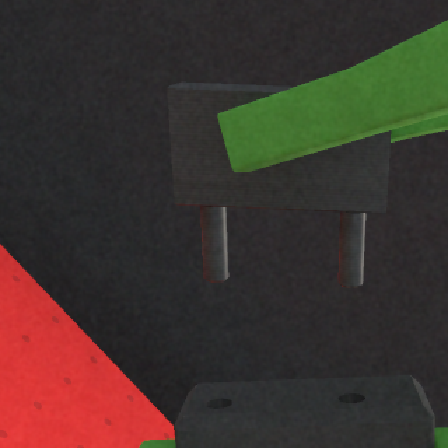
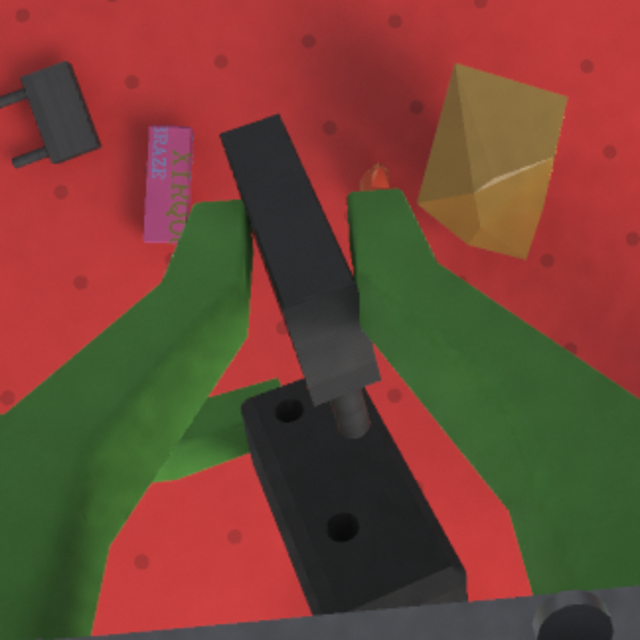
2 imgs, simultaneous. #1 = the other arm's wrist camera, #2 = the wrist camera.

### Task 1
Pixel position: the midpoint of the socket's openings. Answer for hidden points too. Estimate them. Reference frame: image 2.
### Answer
(314, 465)
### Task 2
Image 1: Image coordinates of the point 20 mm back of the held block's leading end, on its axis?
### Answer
(283, 180)
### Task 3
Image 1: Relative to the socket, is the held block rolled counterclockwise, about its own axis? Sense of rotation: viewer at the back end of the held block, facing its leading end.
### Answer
No
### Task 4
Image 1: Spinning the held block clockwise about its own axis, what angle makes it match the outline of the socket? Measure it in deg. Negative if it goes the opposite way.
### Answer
-5
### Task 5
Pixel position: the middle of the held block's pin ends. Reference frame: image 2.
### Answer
(329, 362)
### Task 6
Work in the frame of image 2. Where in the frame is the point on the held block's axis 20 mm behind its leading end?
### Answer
(303, 277)
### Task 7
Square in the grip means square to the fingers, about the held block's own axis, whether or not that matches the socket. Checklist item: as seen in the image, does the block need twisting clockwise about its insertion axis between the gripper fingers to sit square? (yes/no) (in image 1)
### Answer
Yes
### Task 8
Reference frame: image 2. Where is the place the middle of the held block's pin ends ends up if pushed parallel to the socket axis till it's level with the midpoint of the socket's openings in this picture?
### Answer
(343, 456)
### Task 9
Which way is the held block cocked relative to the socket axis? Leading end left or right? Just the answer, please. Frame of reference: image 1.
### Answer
Left
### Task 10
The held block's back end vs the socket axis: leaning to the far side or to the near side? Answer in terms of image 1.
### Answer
Near side
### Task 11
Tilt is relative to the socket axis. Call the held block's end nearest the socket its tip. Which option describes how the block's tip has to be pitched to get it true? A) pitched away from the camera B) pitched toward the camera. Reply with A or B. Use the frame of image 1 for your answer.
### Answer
B
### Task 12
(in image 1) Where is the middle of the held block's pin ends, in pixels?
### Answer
(283, 282)
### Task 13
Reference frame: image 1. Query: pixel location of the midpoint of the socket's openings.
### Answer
(285, 400)
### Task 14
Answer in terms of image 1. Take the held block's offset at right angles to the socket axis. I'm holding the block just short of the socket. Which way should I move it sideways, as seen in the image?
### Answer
Left.
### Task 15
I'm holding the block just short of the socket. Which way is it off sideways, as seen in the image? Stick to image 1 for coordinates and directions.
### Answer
Right.
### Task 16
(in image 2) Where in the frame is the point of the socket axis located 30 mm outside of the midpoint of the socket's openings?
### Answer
(293, 340)
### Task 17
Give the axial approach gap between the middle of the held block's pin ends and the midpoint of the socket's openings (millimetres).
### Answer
23.1 mm
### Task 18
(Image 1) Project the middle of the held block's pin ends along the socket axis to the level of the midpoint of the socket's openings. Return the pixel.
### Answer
(288, 391)
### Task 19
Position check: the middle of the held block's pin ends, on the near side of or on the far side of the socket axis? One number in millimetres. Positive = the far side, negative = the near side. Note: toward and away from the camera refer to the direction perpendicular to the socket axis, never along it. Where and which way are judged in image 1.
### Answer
5.1
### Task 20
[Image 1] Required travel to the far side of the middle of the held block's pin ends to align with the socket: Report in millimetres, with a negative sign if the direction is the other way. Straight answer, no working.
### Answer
-5.1
